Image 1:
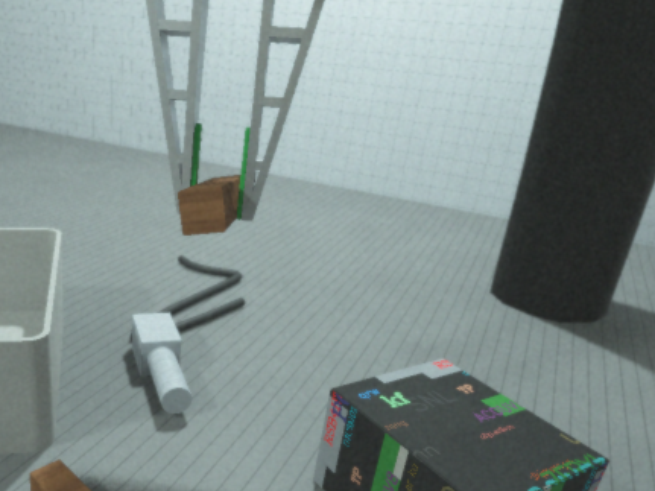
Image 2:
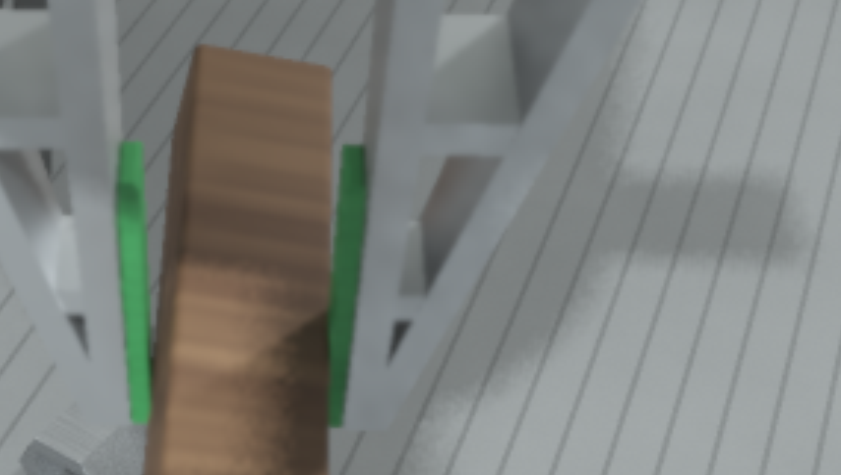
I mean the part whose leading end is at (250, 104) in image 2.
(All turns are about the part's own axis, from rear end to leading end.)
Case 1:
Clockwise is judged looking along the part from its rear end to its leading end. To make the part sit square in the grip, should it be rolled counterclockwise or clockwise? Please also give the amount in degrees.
11° counterclockwise
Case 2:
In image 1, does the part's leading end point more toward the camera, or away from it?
toward
